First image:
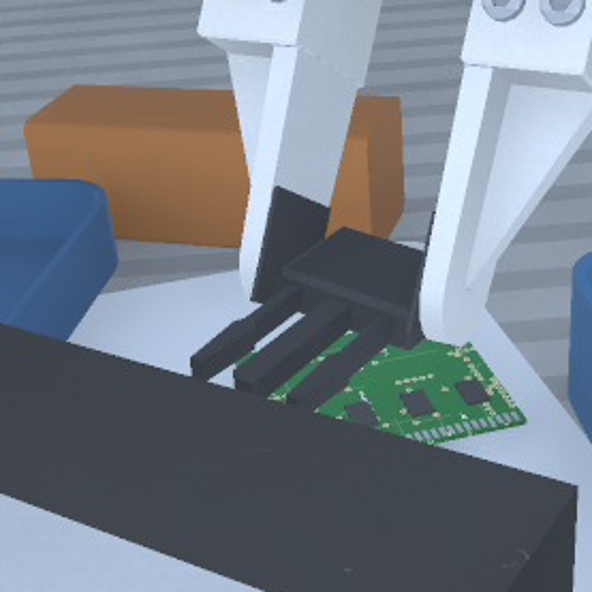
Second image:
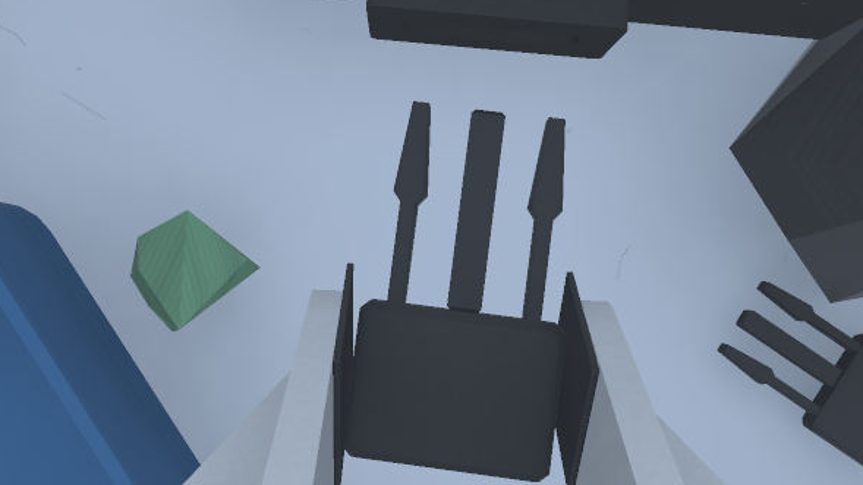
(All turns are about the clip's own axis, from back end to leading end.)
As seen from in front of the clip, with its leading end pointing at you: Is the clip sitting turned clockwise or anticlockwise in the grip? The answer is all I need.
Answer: clockwise
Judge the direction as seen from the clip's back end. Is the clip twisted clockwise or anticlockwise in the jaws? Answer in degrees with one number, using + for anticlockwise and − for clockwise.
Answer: 5
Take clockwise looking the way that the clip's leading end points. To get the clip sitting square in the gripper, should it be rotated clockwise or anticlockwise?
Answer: clockwise
